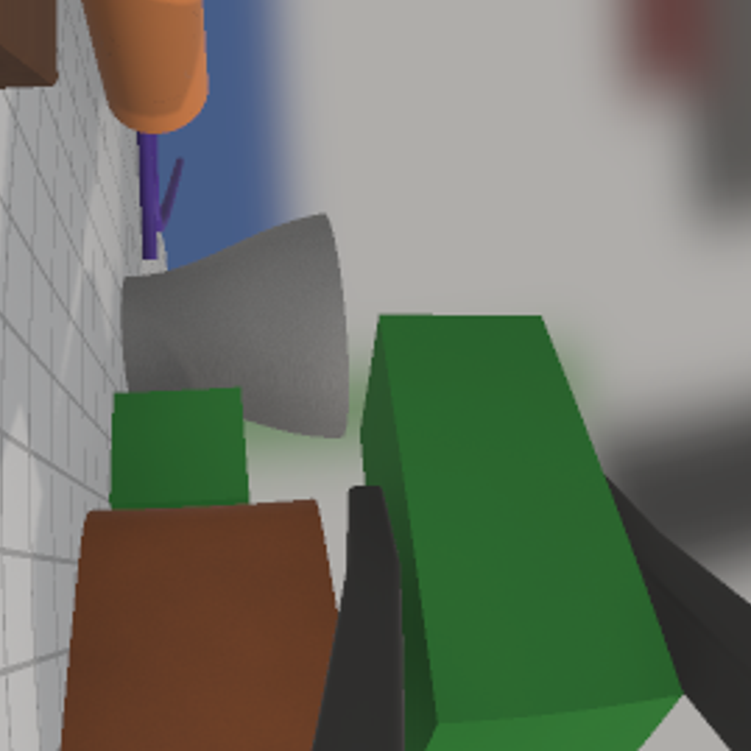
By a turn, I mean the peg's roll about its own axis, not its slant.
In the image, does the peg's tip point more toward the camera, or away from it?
away

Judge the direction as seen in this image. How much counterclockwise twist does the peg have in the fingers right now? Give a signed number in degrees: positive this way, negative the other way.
-3.5
